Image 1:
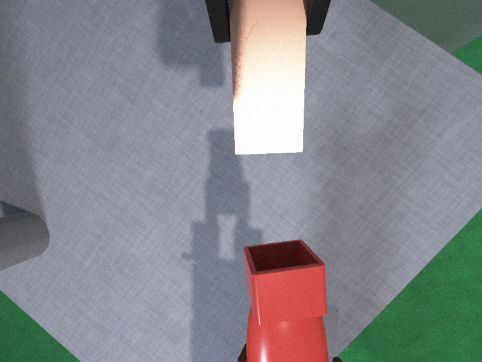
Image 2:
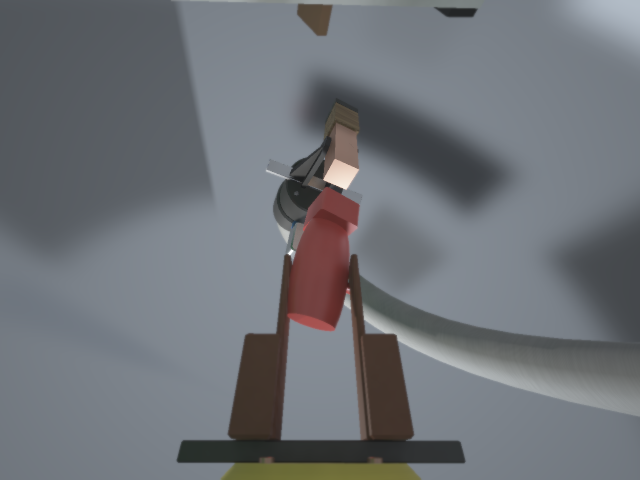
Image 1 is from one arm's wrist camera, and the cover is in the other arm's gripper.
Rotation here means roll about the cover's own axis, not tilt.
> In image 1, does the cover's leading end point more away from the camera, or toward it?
toward
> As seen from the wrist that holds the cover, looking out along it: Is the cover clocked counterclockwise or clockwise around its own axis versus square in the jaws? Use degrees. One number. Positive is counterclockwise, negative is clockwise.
-29
